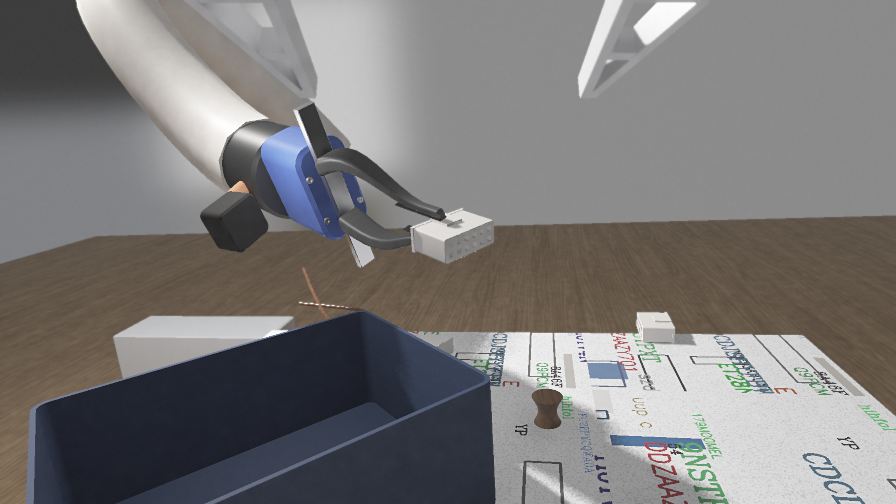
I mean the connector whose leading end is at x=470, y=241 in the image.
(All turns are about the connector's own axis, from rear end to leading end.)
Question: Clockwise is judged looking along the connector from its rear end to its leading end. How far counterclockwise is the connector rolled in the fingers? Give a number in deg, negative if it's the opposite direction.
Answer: 15
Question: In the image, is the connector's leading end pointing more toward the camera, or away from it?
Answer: toward
